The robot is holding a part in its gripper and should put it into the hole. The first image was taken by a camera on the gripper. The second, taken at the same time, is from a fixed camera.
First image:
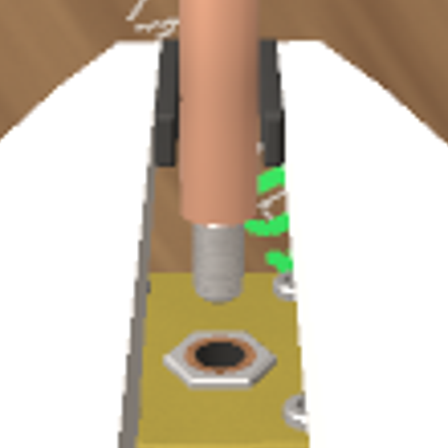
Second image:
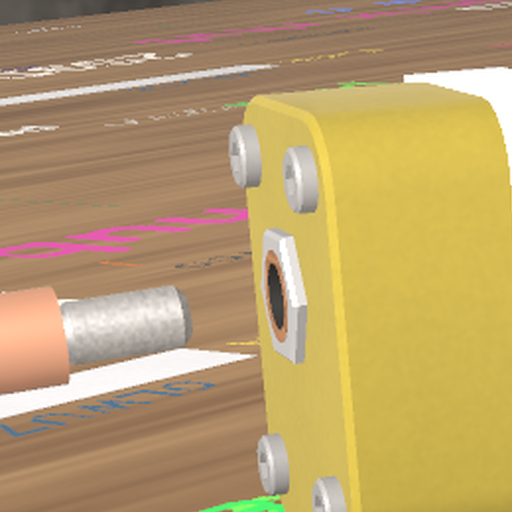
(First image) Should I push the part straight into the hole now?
Not yet. Swing the part's rear end 3° closer to the camera, pivoting on its leading end. Move the part 0.8 mm closer to the camera. Then slide it straight in.
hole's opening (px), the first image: (220, 354)
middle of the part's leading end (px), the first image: (218, 295)
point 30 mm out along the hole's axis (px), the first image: (218, 127)
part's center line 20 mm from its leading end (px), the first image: (219, 138)
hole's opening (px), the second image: (276, 296)
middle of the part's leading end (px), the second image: (187, 315)
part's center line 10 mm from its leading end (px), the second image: (70, 333)
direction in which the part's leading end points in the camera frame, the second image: [0.91, -0.17, 0.39]
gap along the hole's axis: 7.9 mm
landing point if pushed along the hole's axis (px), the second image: (277, 305)
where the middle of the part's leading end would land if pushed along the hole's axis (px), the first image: (219, 351)
